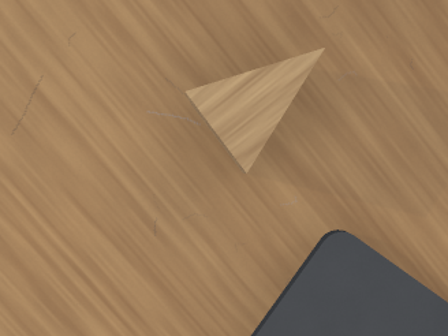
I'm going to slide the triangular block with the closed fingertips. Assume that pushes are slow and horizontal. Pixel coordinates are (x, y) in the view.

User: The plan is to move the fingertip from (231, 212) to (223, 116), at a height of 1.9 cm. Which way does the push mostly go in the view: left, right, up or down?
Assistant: up

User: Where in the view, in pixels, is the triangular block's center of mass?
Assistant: (249, 110)

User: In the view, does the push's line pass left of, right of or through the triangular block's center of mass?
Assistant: Left of it

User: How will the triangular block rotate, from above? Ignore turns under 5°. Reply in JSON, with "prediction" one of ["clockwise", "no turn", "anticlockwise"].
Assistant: {"prediction": "clockwise"}
